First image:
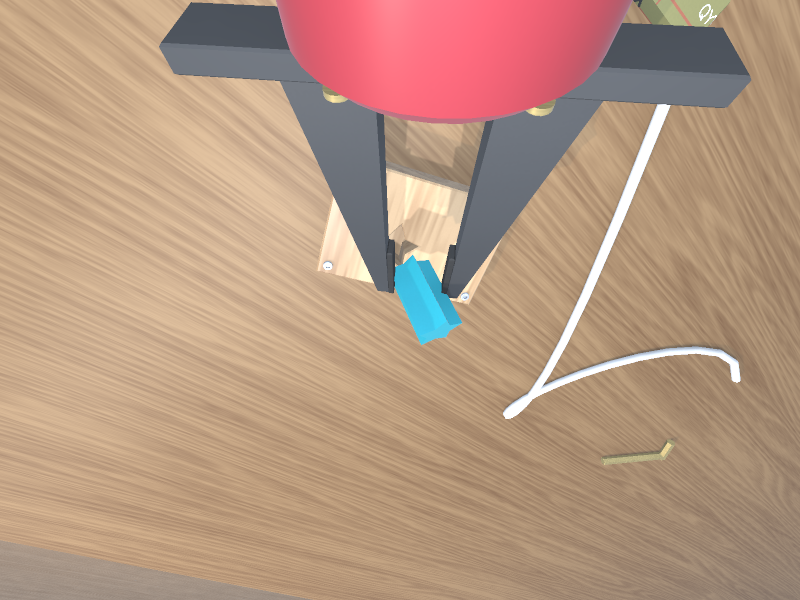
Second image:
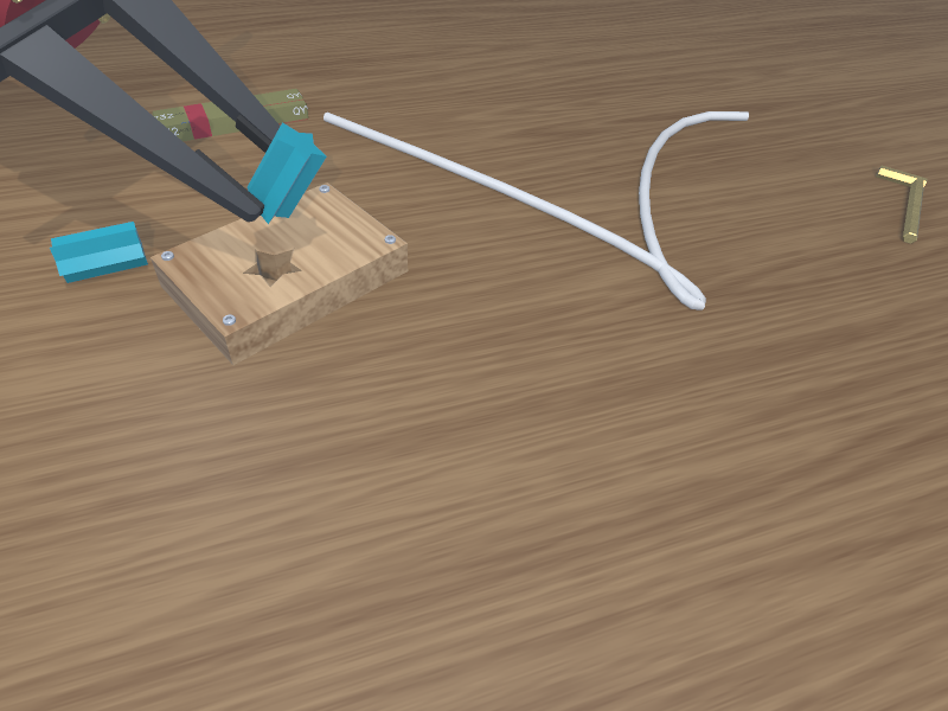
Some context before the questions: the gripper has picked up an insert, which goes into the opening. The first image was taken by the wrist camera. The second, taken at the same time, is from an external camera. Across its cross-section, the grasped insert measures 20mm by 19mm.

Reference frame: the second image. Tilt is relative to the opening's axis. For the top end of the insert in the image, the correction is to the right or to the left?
left

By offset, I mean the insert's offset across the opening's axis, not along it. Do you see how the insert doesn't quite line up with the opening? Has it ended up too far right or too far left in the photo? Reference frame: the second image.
It's ended up too far right.

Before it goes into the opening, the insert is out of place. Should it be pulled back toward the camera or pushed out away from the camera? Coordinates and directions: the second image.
Pulled back

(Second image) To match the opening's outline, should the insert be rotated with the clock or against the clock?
with

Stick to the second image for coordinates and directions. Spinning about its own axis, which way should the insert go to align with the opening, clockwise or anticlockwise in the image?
It should go clockwise.
